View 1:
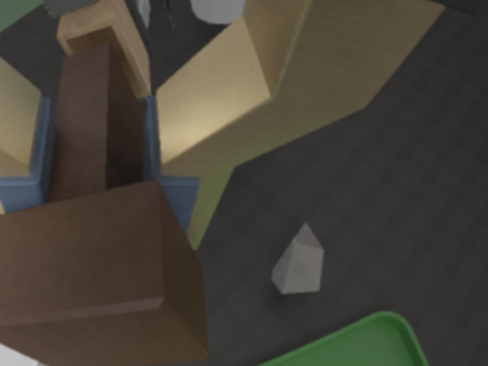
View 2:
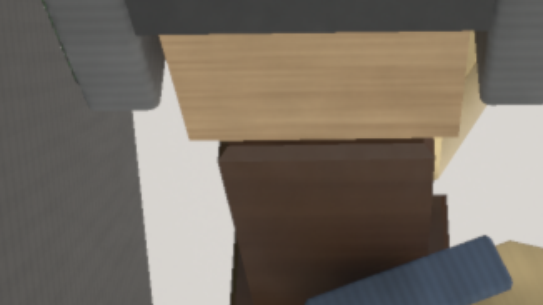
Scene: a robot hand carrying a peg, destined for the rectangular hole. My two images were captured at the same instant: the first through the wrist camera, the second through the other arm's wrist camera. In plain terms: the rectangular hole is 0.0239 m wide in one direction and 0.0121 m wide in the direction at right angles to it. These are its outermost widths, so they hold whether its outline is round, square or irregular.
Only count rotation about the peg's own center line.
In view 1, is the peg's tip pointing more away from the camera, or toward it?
away

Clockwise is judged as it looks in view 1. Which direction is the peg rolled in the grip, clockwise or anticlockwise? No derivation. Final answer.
anticlockwise
